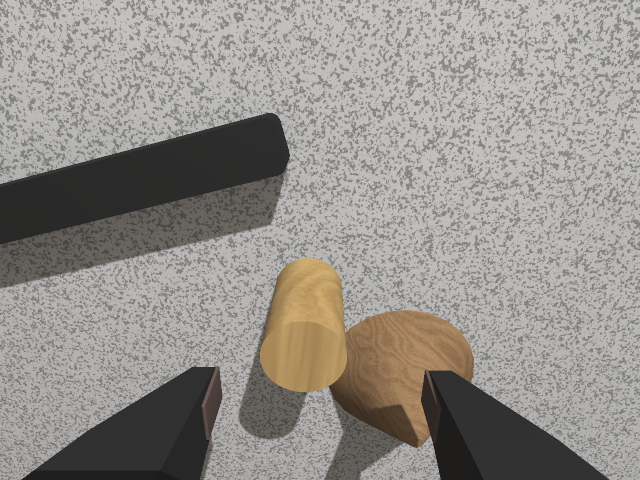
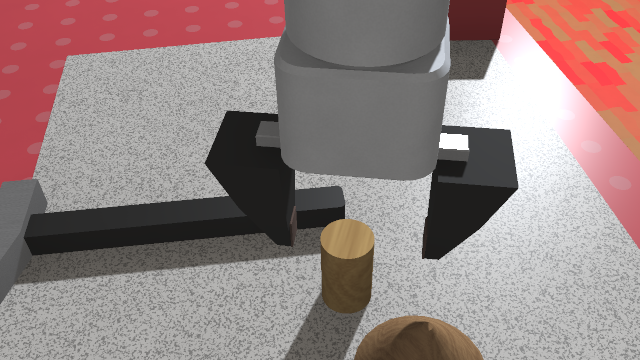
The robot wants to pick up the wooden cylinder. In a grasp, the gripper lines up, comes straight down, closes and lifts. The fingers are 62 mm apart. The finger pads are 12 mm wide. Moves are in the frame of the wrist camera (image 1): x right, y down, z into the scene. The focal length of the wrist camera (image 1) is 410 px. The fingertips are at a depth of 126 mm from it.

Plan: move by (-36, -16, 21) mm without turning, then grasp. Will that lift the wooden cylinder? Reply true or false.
false

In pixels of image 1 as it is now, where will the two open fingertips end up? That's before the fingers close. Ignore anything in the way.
(134, 317) and (307, 319)

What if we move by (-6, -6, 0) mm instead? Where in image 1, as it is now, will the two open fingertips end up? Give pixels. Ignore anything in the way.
(203, 362) and (404, 365)

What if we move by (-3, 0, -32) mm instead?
(175, 429) and (445, 434)

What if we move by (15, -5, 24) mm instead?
(278, 344) and (447, 347)

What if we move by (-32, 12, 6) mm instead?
(126, 413) and (317, 416)

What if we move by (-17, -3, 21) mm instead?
(188, 354) and (360, 357)

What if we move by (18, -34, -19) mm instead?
(271, 278) and (508, 281)
